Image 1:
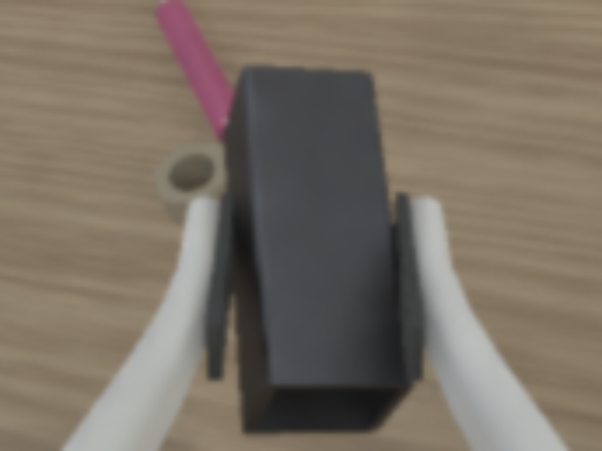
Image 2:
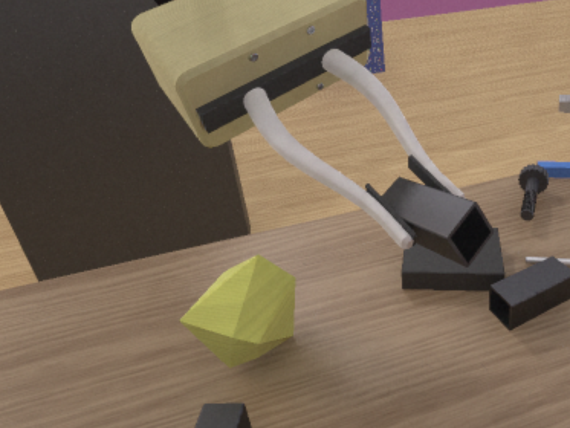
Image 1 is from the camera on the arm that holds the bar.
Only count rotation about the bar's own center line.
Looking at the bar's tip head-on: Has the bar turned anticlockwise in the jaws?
Yes
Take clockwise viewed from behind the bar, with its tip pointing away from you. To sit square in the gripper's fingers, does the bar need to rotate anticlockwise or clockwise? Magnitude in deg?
Anticlockwise, 13°
